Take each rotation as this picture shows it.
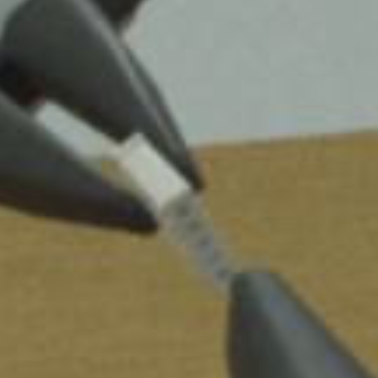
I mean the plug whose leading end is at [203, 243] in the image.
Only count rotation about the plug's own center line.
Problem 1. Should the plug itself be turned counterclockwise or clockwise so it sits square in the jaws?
Counterclockwise
